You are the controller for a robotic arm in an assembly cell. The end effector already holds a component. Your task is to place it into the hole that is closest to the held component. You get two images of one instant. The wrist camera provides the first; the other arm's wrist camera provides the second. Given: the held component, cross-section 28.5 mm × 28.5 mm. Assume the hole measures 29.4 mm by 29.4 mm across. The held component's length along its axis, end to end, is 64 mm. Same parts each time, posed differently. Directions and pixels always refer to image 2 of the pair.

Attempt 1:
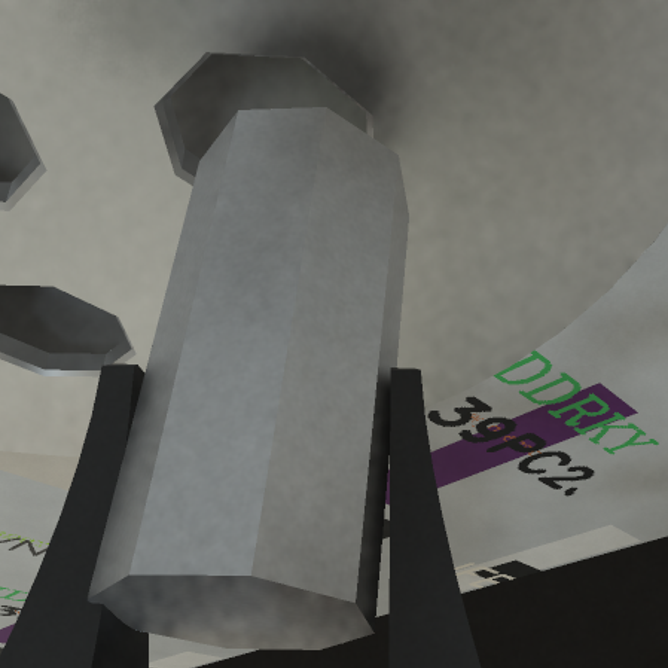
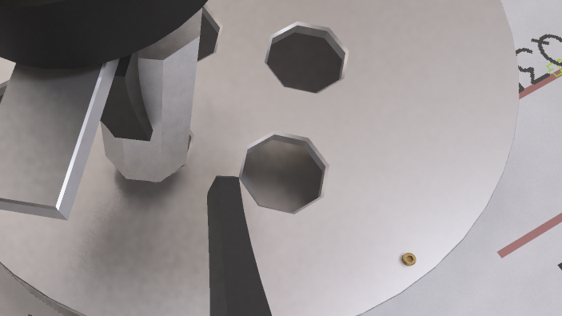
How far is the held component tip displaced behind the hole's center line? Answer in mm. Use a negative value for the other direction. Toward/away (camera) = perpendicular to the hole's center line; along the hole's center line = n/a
-6.3
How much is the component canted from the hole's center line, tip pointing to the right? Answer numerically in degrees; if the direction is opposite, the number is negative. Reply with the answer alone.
-1
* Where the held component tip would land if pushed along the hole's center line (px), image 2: [148, 156]
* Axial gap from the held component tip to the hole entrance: 9.8 mm

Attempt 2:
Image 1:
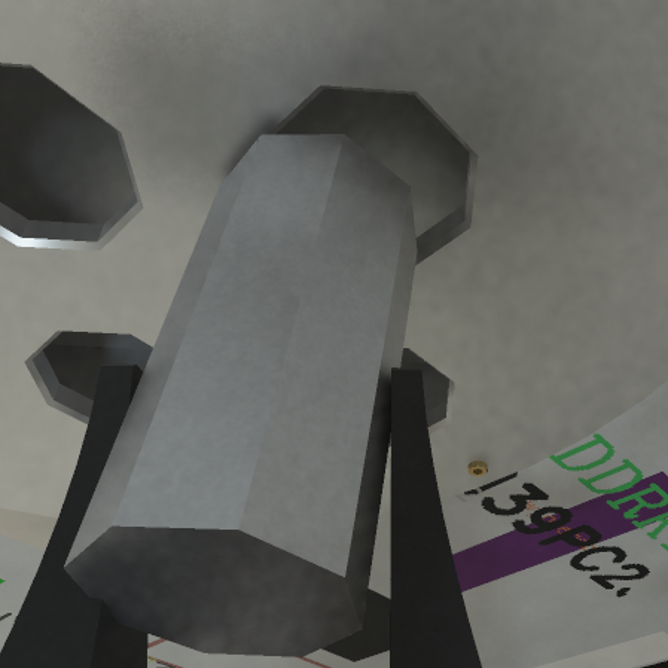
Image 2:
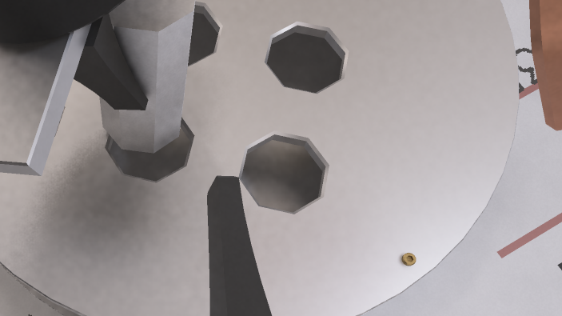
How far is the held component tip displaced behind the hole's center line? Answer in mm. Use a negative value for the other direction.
8.4
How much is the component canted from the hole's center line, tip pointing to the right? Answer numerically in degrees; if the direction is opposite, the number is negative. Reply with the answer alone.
-2
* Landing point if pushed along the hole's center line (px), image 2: [143, 122]
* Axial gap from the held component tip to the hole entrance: 2.9 mm

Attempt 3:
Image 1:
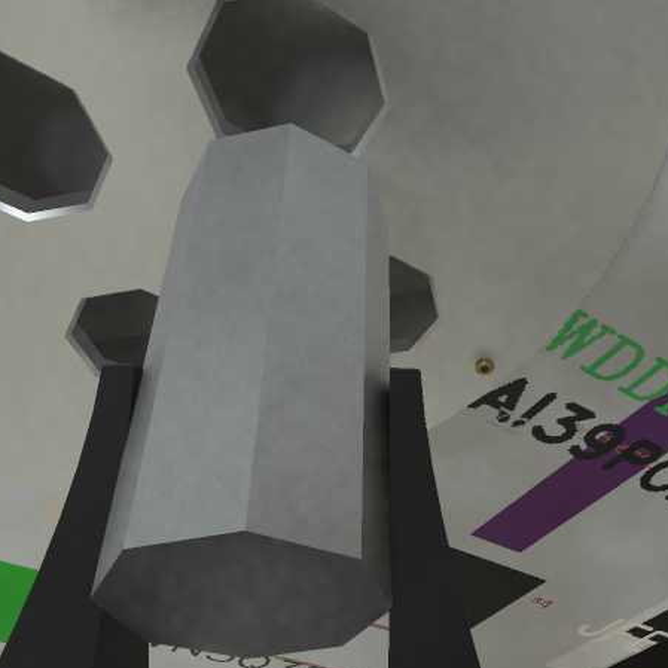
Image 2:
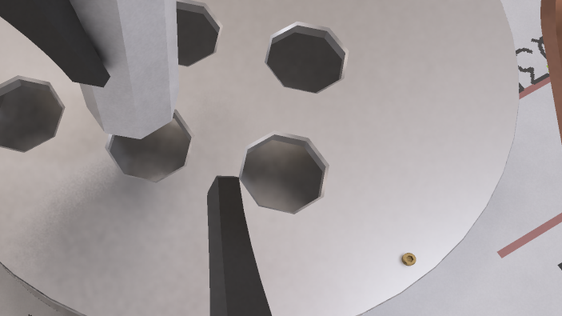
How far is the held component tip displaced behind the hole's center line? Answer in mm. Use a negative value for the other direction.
1.5
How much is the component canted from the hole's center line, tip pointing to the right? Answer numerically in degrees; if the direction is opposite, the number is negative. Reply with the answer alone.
3
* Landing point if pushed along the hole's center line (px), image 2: [136, 138]
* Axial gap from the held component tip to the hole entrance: 28.4 mm

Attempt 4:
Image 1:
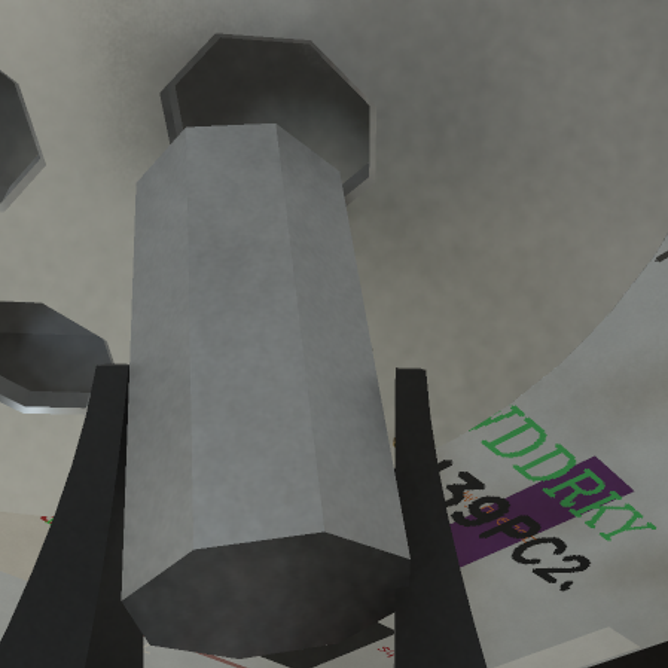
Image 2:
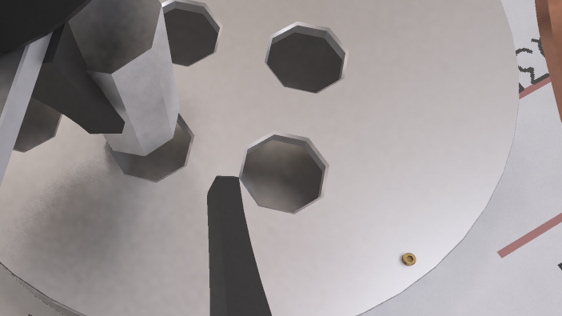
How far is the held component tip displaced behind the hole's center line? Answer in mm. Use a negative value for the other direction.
4.9
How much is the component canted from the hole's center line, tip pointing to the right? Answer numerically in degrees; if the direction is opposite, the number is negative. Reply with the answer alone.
6
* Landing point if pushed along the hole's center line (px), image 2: [139, 130]
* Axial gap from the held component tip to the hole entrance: 10.9 mm
